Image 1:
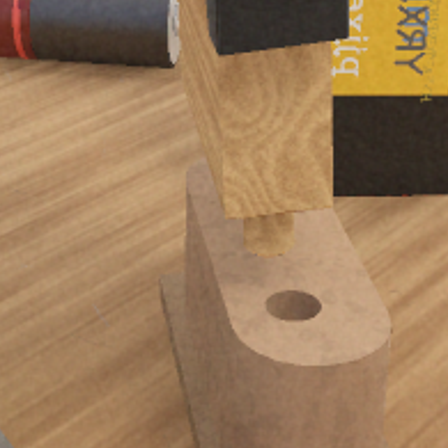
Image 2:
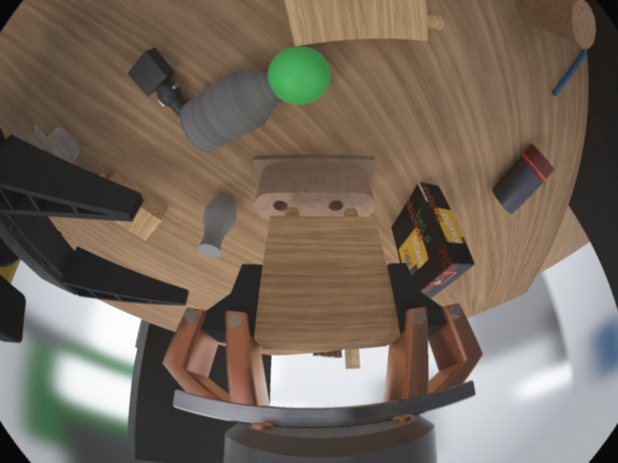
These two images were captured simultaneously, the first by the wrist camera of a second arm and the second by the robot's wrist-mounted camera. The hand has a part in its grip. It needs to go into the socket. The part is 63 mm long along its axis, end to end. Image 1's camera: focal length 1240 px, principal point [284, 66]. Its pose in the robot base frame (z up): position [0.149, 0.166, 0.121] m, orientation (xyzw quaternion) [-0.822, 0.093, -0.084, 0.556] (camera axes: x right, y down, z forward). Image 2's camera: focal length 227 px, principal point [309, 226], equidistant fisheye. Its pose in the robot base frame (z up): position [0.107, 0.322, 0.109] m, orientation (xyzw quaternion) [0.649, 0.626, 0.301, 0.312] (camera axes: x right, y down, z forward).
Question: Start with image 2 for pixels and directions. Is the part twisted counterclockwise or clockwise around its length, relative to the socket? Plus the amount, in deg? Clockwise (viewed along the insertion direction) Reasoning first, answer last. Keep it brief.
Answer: Across its tip, its midline runs from [285, 211] to [356, 212]
Matched to the socket, that would run from [285, 211] to [357, 211]
So it's rolled about 1° clockwise
So: clockwise, 1 degree
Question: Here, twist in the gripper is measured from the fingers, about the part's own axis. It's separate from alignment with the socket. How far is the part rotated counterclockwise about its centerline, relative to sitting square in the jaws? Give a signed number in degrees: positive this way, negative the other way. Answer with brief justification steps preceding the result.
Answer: Across its tip, its midline runs from [285, 211] to [356, 212]
Square in the fingers, that would run from [285, 211] to [357, 211]
So it's rolled about 1° clockwise
So: -1
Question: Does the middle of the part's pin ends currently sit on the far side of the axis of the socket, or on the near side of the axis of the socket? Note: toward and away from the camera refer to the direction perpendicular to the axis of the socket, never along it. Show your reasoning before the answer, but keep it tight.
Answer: Image 2: tip at [321, 211], socket at [308, 205]
Image 1: tip at [252, 198], socket at [271, 253]
Let g be the gap along the axis, d the offset away from image 2's camera, and s the offset to the right in image 2
s ≈ 6.5 mm
In image 2 it looks 2.8 mm out along the axis: 0.72 g + 0.69 d - 0.03 s = 2.8
In image 1 it looks -3.2 mm across the axis (right is positive): 0.97 d - 0.25 s = -3.2
Solving: g = 5.7 mm, d = -1.6 mm
So: near side
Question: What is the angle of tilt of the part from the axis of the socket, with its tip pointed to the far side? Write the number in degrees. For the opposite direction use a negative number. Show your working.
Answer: Tip at [321, 211]
50 mm back along its center line: [326, 311]
If it were straight, that would be at [325, 314]
The difference has a component of 2.4 px to the near side
At about 0.8 px/mm, that's 2.4 / 0.8 = 3.0 mm
Its back end leans asin(3.0 / 50) = 3° that way, so its tip points to the far side
So: 3
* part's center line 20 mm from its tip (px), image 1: [247, 74]
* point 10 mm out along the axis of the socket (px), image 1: [273, 192]
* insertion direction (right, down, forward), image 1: [-0.03, 0.93, 0.37]
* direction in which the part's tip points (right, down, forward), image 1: [0.03, 0.93, 0.38]
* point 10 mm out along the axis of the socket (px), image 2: [308, 220]
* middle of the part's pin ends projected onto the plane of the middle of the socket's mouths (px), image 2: [321, 203]
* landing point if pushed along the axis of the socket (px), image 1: [251, 232]
